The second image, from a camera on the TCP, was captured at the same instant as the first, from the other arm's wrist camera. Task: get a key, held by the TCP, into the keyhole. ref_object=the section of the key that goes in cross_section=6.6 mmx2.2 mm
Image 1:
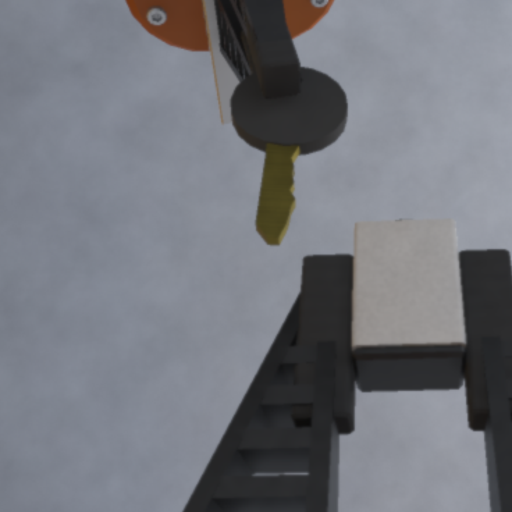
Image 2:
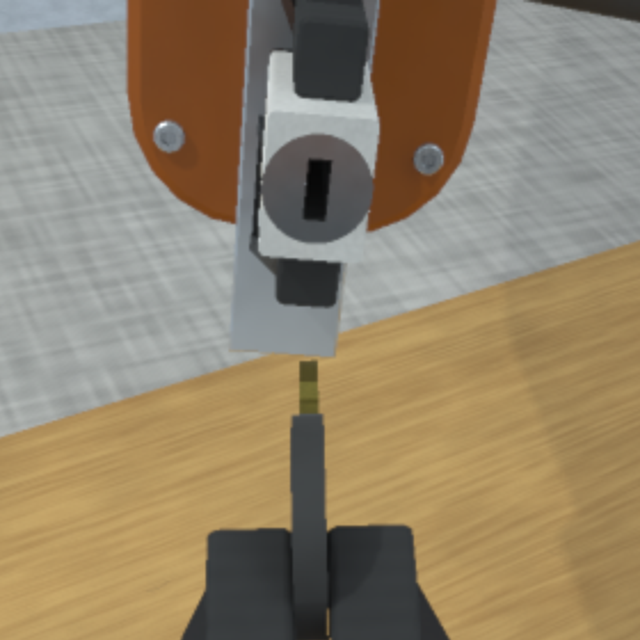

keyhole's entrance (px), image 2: (317, 190)
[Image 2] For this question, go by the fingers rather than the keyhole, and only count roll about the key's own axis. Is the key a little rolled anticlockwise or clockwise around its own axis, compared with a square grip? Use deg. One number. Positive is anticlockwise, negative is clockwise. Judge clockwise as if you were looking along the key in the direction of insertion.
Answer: 0.0
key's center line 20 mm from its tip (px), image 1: (283, 156)
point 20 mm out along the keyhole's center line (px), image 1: (402, 156)
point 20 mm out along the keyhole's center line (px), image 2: (321, 267)
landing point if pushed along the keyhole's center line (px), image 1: (273, 242)
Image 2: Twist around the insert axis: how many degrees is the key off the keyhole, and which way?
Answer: 6.9°, counterclockwise
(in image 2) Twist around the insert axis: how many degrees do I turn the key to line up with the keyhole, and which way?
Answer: 6.9°, clockwise
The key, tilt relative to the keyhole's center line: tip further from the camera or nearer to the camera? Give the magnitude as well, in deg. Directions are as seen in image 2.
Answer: further, 0.7 deg
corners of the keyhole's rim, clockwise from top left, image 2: (308, 157), (332, 160), (325, 221), (302, 219)
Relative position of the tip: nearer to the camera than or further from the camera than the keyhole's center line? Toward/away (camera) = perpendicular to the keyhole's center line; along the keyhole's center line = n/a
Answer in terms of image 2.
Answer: further
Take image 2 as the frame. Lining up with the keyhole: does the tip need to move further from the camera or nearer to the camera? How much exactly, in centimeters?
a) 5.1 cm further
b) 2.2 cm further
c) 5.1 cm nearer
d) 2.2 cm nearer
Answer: d
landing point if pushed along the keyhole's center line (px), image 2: (308, 367)
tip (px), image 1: (273, 241)
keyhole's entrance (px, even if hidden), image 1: (405, 242)
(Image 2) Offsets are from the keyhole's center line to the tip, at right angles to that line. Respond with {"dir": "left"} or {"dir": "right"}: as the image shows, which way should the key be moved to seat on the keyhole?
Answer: {"dir": "right"}
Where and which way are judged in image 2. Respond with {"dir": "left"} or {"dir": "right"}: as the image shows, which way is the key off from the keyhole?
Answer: {"dir": "left"}
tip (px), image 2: (309, 367)
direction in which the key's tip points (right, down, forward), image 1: [0.00, 0.81, -0.59]
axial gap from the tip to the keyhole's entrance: 0.0 cm
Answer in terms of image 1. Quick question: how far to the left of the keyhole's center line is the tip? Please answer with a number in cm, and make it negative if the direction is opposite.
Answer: 2.2
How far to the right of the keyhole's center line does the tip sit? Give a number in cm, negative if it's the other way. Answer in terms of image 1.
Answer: -2.2
